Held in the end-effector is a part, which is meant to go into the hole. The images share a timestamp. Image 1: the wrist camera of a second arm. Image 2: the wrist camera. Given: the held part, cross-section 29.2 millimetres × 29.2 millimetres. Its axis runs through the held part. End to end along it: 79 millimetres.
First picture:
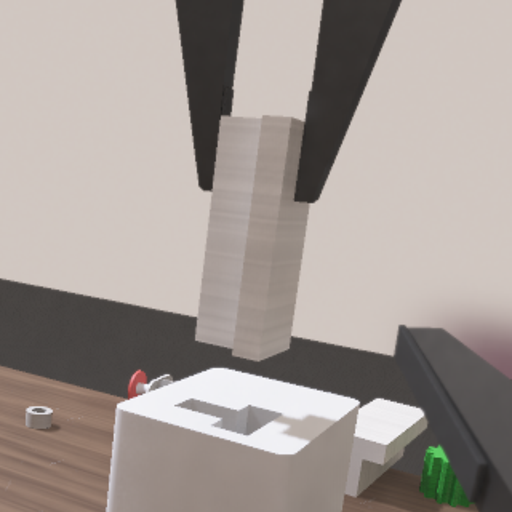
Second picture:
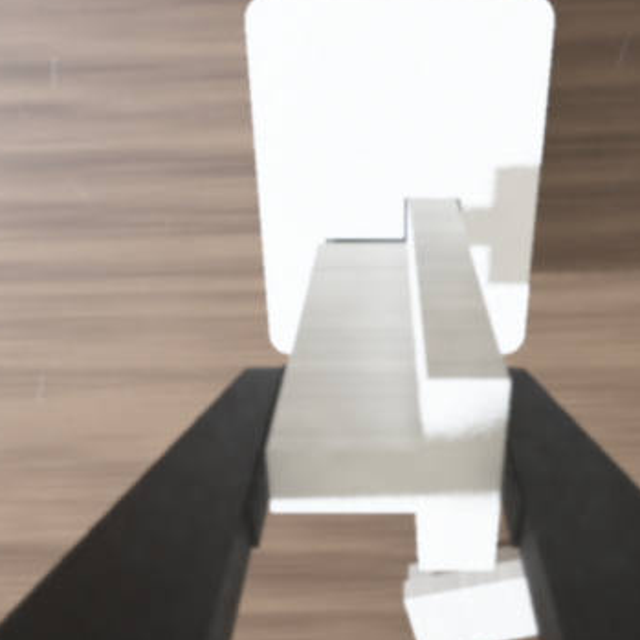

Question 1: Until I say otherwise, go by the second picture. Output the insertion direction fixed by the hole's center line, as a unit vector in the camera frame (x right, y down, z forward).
[0.00, -0.48, 0.88]

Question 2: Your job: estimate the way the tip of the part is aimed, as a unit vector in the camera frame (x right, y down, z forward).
[0.00, -0.48, 0.88]

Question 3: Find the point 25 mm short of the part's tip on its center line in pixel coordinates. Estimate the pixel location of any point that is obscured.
(385, 310)

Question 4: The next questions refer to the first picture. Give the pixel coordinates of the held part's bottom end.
(236, 346)

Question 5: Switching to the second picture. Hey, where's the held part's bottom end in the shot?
(385, 264)

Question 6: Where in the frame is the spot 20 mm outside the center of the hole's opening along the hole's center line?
(392, 294)

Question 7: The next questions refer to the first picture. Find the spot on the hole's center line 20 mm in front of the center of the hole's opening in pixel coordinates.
(230, 358)

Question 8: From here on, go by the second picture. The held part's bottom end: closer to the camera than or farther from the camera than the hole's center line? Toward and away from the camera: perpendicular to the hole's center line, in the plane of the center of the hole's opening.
Closer

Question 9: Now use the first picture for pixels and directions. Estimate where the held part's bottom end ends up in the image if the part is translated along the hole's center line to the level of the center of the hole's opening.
(228, 406)

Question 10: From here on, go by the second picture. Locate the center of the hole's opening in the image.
(392, 263)

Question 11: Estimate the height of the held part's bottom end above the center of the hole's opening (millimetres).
23

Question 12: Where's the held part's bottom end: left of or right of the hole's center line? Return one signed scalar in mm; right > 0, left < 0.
-2

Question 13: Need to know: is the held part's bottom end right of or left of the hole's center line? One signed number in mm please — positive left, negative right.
2

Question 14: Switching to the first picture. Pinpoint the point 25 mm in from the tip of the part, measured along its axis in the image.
(245, 277)

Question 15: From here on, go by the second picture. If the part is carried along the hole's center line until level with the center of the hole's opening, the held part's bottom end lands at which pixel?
(385, 232)

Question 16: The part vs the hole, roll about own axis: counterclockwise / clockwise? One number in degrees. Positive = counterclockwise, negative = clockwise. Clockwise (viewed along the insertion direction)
0

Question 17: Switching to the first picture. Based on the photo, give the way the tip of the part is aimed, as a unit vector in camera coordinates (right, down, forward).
[-0.11, 0.97, 0.20]

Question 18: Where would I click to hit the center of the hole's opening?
(223, 412)

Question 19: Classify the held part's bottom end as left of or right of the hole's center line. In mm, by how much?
2 mm right
